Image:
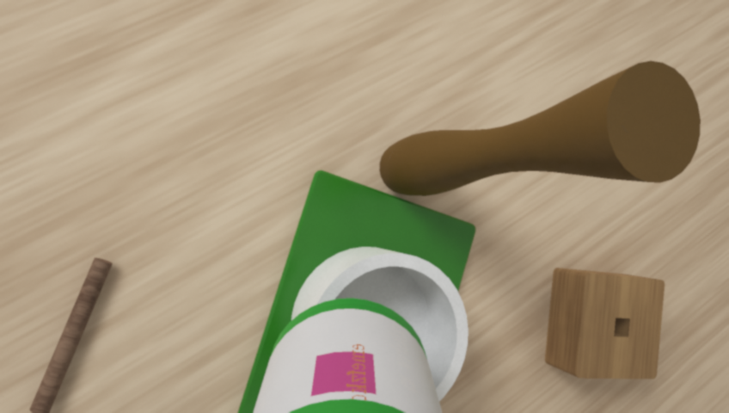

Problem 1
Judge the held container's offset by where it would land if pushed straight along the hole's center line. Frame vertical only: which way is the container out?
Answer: Toward the bottom
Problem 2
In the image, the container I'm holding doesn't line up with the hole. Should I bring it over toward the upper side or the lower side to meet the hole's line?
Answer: upper
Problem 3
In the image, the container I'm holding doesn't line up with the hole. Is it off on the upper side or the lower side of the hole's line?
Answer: lower
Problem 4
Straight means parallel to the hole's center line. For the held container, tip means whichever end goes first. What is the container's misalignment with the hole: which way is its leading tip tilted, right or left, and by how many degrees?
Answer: Right, 17 degrees
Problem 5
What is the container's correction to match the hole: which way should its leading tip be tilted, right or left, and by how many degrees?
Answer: Left, 17 degrees
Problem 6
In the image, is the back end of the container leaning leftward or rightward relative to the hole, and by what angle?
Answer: Leftward, 17°
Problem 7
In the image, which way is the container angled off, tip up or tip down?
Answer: Tip up
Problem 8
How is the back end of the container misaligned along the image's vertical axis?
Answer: Tilted down
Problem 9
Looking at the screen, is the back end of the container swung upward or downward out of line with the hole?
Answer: downward
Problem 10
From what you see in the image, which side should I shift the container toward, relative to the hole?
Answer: The right
